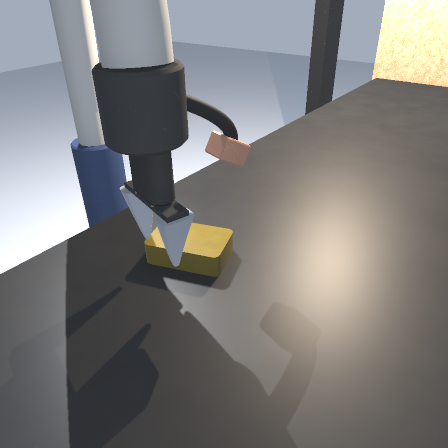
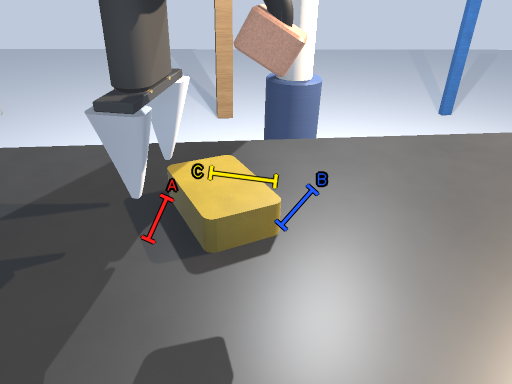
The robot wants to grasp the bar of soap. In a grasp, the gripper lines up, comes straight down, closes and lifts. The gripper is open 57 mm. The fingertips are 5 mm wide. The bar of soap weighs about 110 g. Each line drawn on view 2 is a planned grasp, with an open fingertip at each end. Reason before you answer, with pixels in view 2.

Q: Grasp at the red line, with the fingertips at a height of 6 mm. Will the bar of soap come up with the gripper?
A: Open fingertips: [148, 239] and [166, 197]
Way in: a finger hits the bar of soap at [169, 171].
Answer: No
